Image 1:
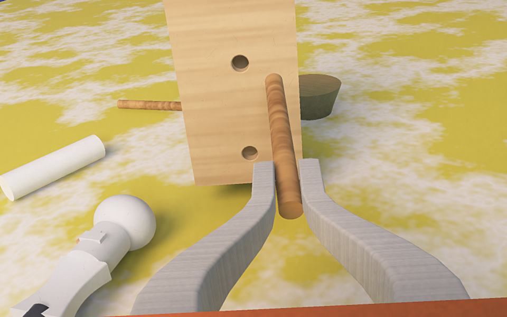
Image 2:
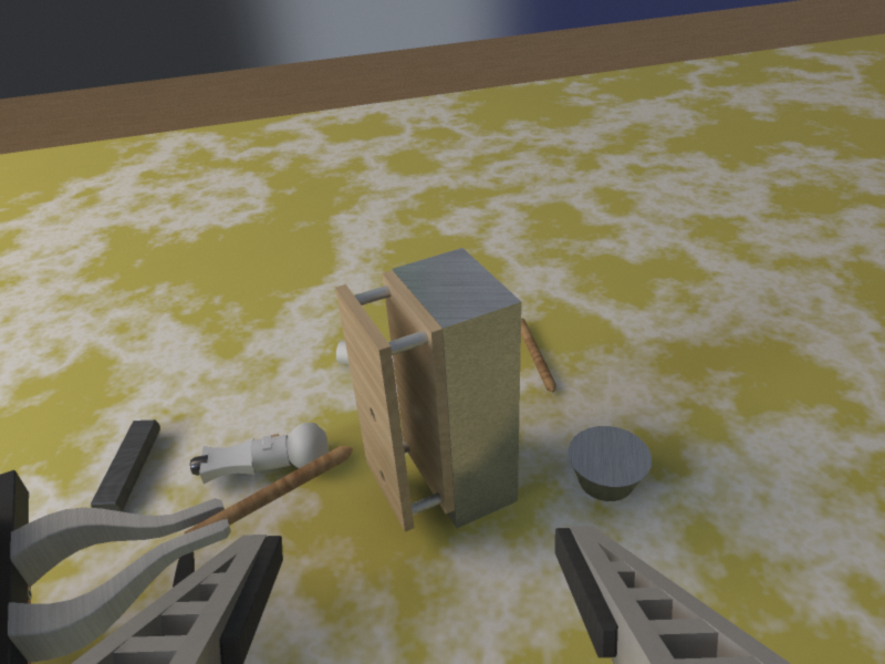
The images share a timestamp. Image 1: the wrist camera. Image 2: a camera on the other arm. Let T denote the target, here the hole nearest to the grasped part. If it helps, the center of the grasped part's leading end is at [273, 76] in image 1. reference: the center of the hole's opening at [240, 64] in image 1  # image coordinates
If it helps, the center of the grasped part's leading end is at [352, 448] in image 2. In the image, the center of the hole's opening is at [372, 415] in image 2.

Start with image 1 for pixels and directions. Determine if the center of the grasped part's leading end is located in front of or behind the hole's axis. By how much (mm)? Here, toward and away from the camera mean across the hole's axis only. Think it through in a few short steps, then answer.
Image 1: tip at [273, 76], hole at [240, 64]
Image 2: tip at [352, 448], hole at [372, 415]
Let g be the gap along the axis, d the offset away from image 1's camera, and s the offset to the right in image 1
s ≈ 12.3 mm
In image 1 it looks 2.2 mm out along the axis: 0.3 g + 0.95 d - 0.1 s = 2.2
In image 2 it looks 12.0 mm out along the axis: 0.98 g + 0.15 d - 0.12 s = 12.0
Solving: g = 13.9 mm, d = -0.8 mm
Answer: in front, 0.8 mm
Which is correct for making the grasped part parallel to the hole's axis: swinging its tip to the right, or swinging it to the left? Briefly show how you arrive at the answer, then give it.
Tip at [273, 76]
50 mm back along its center line: [284, 163]
If it were straight, that would be at [274, 139]
The difference has a component of 12.5 px to the right
At about 3.77 px/mm, that's 12.5 / 3.77 = 3.3 mm
Its back end leans asin(3.3 / 50) = 4° that way, so its tip points to the left
Answer: right
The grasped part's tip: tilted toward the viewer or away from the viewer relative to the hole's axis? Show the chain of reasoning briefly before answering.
If it were straight, the grasped part would be seen about 19° from end-on
It's seen about 28° from end-on
Its back end leans 28 - 19 = 9° away from the viewer, so its tip points toward the viewer
Answer: toward
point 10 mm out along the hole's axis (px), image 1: [238, 72]
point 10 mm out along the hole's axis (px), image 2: [350, 423]
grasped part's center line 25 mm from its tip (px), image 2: [294, 480]
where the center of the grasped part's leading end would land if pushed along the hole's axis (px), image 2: [384, 435]
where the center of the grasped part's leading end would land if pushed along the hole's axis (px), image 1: [272, 64]
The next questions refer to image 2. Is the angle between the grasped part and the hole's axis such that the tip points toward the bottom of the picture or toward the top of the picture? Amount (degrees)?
up, 8°
